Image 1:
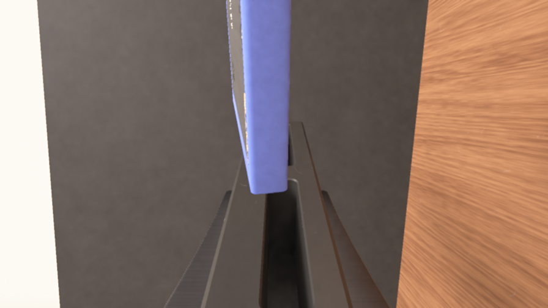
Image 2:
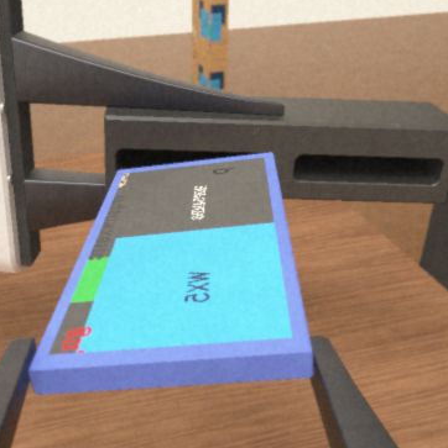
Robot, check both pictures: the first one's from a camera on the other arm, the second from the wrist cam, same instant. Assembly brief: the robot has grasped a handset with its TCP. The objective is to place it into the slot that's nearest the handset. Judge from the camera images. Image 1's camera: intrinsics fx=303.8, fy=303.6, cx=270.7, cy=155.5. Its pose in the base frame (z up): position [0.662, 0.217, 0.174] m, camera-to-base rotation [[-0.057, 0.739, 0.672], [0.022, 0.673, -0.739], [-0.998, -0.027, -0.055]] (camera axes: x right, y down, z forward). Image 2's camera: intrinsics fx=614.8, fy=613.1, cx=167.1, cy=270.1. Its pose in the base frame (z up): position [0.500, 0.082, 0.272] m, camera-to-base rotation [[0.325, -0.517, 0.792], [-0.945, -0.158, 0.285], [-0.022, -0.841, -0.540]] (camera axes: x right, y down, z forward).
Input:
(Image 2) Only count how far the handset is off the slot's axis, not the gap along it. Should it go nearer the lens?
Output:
No

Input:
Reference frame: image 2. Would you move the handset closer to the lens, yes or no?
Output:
No

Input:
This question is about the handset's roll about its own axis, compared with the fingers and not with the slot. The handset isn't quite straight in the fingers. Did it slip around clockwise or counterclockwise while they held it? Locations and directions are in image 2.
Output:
It slipped around counterclockwise, 8.3 degrees.

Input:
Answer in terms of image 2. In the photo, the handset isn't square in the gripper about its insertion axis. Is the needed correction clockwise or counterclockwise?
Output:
Clockwise

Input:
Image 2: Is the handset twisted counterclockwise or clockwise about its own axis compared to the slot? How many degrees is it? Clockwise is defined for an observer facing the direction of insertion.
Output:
10.6 degrees counterclockwise

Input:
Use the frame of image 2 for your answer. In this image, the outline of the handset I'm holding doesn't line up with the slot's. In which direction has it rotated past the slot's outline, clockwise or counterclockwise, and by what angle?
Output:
Counterclockwise, 10.6°.

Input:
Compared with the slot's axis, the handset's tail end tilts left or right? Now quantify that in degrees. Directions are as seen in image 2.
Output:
4.9 degrees left

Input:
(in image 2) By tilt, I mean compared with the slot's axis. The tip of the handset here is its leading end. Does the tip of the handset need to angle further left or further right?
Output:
Further left

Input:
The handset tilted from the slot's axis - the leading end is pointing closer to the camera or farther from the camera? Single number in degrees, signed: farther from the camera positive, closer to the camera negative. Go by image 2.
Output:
+0.7
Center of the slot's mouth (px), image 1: (284, 225)
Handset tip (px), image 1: (252, 132)
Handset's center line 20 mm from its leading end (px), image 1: (249, 61)
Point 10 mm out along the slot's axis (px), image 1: (284, 199)
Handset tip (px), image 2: (194, 170)
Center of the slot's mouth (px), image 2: (190, 164)
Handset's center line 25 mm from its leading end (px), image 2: (191, 194)
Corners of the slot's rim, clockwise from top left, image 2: (115, 149), (266, 153), (263, 180), (115, 175)
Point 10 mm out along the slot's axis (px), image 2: (191, 172)
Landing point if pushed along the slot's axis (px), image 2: (191, 144)
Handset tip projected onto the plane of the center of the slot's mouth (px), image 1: (255, 225)

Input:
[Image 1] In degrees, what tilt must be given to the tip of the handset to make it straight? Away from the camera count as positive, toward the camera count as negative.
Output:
-5.0°

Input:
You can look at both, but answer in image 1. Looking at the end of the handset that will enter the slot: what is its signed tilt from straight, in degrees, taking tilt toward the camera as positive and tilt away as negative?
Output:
-5.0°
